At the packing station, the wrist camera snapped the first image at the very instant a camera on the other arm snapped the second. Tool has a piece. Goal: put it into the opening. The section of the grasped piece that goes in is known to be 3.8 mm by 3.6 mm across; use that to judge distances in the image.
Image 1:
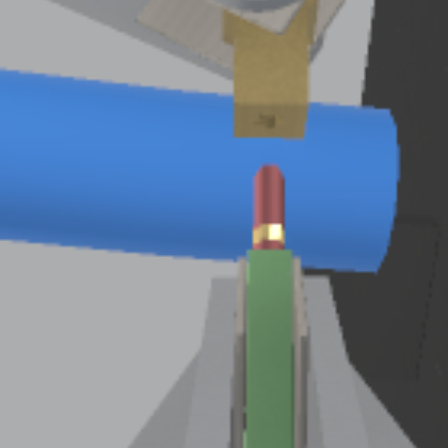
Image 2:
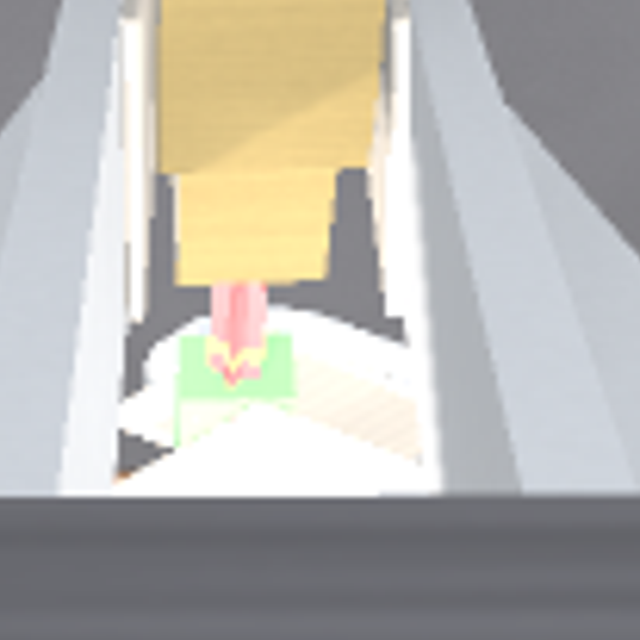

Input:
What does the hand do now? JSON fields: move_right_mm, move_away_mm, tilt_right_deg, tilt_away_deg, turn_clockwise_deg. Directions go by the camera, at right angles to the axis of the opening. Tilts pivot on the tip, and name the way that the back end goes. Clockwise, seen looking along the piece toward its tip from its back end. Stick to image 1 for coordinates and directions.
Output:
{"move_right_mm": 0.0, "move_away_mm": 0.0, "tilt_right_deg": 0, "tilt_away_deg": 0, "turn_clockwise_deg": 0}
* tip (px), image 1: (269, 167)
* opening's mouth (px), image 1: (269, 121)
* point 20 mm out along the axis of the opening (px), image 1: (269, 272)
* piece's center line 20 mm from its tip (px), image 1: (269, 324)
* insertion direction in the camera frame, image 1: [0.02, -0.92, 0.38]
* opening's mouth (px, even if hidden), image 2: (246, 221)
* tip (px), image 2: (243, 273)
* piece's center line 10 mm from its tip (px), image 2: (237, 349)
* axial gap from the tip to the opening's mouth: 6 mm
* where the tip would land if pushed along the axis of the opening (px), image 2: (247, 221)
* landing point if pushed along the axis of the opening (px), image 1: (269, 121)
